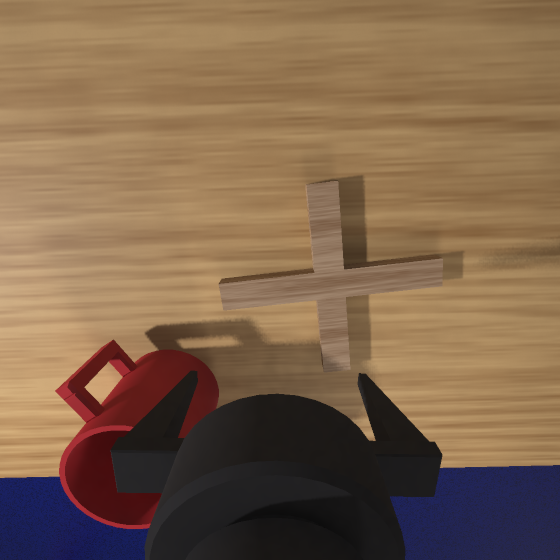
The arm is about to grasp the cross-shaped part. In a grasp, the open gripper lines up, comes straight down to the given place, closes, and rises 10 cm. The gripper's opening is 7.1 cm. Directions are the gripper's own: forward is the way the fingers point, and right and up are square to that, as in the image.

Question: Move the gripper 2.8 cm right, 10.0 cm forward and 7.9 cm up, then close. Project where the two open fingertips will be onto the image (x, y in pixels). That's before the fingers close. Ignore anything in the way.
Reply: [269, 186] and [376, 188]

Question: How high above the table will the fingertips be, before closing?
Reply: 1.9 cm

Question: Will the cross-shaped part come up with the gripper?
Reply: No.

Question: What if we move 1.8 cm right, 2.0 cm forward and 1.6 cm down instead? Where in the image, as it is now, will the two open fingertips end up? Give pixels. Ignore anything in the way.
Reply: [244, 382] and [382, 384]

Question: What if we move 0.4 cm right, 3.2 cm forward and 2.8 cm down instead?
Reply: [220, 387] and [347, 389]

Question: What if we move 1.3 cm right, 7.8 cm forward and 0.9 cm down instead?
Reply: [246, 321] and [351, 322]

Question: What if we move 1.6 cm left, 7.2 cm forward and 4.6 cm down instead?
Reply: [203, 374] and [306, 376]
